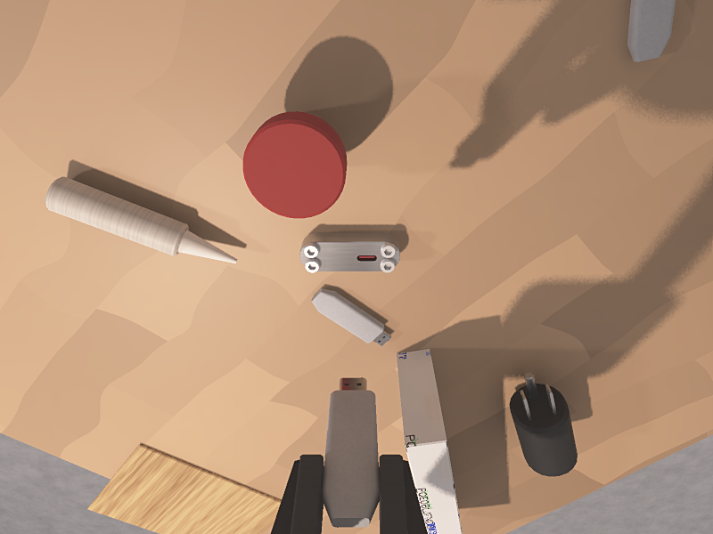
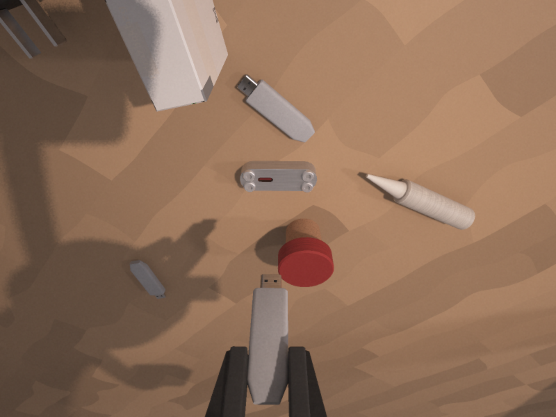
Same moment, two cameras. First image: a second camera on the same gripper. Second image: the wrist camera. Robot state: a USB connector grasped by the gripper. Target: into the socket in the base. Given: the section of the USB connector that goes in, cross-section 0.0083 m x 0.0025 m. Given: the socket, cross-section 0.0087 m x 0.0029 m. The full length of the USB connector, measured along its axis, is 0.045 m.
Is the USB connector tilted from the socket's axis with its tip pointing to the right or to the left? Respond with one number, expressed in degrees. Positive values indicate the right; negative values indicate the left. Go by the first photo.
-0.4

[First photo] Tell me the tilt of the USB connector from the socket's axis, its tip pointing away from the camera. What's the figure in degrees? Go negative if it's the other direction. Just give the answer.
5.5

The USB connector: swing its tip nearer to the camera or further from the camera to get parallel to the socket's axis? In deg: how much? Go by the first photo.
Nearer, 5.5°

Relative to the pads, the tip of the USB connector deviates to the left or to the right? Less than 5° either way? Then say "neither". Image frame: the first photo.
neither

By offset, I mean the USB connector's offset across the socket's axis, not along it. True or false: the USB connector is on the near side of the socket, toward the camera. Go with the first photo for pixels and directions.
False

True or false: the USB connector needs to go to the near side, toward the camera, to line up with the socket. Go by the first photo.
True
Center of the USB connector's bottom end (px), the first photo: [353, 380]
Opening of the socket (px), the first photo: [366, 258]
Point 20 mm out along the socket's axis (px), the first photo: [367, 284]
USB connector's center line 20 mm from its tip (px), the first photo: [352, 431]
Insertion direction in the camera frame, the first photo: [0.00, -0.53, 0.85]
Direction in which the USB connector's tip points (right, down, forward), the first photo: [-0.01, -0.45, 0.89]
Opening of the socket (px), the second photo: [265, 179]
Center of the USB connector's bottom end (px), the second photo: [271, 275]
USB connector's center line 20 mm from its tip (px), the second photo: [269, 323]
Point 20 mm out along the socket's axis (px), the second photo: [263, 201]
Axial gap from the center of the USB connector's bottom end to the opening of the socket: 69 mm
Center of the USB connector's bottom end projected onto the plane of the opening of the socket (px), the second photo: [273, 177]
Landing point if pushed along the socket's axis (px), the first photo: [355, 261]
